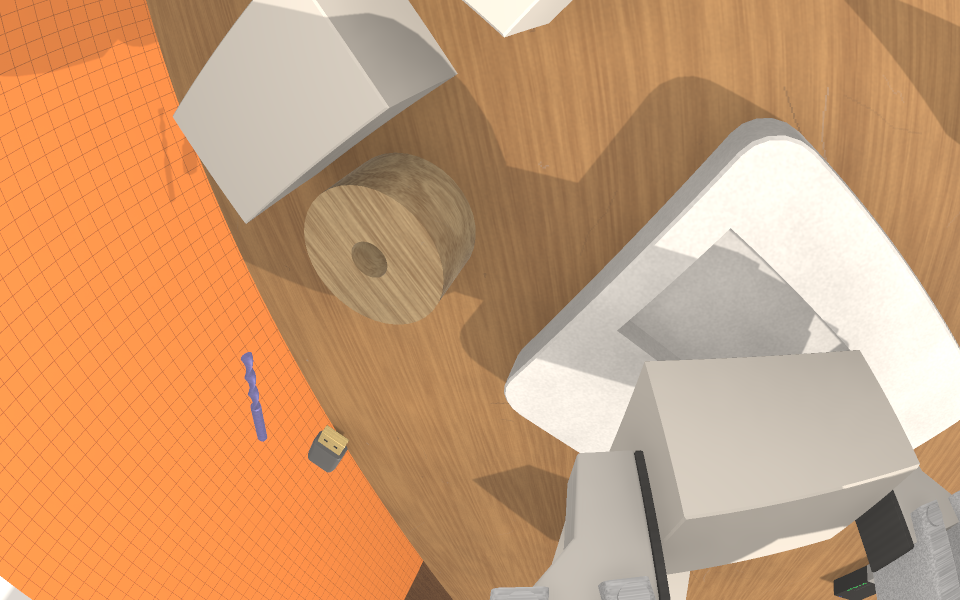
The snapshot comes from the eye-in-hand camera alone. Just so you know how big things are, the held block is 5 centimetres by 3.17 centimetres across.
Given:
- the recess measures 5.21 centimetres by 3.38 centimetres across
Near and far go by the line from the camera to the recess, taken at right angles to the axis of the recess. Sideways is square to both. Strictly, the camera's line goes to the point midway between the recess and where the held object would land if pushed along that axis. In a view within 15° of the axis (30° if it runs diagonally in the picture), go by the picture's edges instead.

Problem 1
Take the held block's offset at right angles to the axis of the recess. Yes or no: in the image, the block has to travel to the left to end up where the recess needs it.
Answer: No
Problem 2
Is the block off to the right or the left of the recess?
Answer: It's off to the left.
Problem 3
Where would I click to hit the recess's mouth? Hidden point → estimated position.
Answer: (753, 354)
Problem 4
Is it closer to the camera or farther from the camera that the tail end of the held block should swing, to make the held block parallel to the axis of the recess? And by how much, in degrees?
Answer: 12 deg closer
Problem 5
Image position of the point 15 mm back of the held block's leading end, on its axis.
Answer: (758, 469)
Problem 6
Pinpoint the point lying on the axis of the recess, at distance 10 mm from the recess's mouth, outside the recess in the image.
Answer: (756, 388)
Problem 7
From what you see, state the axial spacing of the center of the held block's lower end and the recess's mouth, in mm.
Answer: 11
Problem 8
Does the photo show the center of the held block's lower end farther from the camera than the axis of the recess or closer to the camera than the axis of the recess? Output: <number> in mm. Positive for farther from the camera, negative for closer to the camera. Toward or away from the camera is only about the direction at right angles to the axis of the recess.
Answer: 4
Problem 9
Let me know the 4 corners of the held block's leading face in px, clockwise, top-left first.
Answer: (644, 359), (858, 348), (793, 435), (606, 454)
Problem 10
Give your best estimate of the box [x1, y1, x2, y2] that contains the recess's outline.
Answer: [616, 228, 871, 442]
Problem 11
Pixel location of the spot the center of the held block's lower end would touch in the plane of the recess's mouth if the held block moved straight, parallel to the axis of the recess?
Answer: (734, 369)
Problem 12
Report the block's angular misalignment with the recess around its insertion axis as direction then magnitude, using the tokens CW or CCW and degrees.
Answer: CCW 29
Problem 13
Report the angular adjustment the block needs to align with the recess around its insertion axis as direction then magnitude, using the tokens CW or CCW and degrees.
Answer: CW 29
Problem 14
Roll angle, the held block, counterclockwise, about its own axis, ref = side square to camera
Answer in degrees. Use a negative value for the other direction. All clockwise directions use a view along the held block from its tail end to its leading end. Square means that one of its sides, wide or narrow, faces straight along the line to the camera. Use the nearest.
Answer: -35
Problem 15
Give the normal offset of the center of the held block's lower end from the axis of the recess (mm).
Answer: 6
